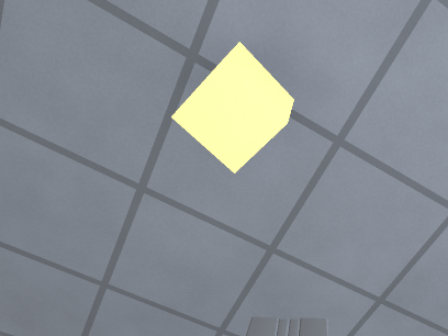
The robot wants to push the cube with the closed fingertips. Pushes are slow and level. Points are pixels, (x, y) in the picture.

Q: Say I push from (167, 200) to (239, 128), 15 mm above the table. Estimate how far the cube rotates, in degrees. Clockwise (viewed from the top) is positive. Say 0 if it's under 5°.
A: -47
